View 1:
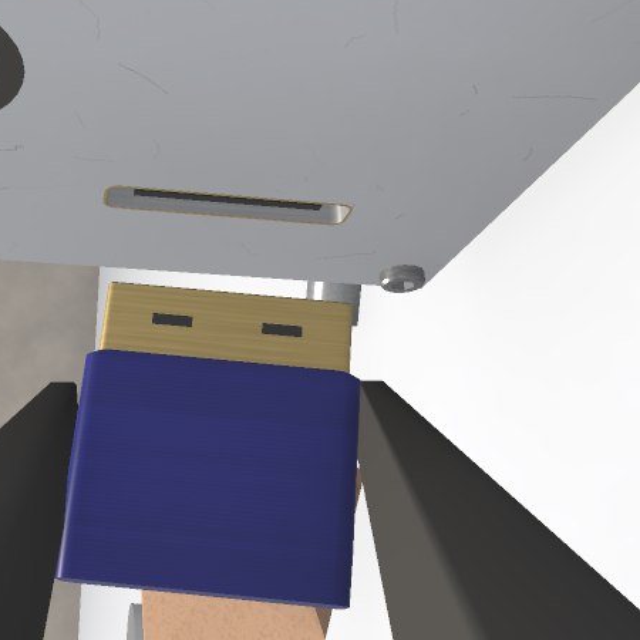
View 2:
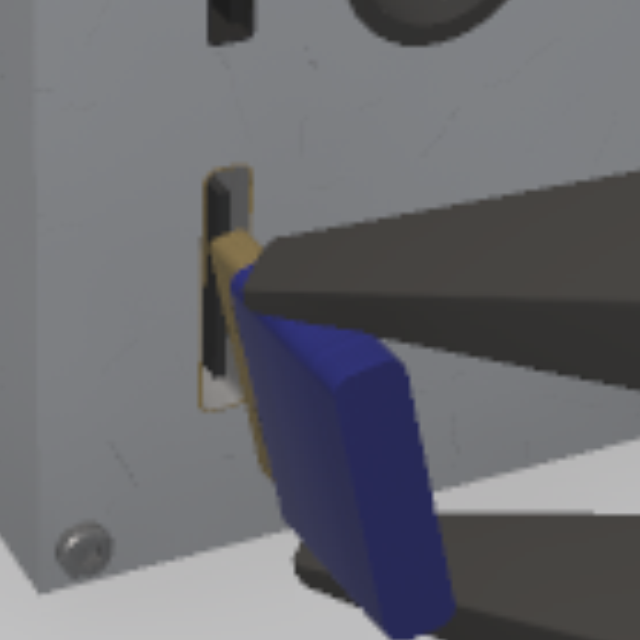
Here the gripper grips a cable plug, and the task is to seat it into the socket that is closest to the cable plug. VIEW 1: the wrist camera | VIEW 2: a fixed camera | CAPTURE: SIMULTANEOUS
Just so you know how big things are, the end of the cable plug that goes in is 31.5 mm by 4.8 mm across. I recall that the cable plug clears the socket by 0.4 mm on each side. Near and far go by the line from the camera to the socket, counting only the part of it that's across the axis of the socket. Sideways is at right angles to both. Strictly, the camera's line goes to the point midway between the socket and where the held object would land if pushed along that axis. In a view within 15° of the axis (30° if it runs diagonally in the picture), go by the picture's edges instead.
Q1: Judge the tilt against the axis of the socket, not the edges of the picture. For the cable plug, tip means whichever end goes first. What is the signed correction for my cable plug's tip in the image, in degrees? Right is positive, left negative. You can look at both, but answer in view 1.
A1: -6°
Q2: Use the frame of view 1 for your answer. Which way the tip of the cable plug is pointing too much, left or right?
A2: It points too much to the right.
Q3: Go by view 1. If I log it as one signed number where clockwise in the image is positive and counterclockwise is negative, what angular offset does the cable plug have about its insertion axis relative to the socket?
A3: -11°
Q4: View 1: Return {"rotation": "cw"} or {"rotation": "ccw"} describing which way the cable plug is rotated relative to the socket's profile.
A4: {"rotation": "ccw"}
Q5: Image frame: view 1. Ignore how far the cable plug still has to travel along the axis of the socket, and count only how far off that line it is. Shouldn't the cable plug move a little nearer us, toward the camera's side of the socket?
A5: Yes
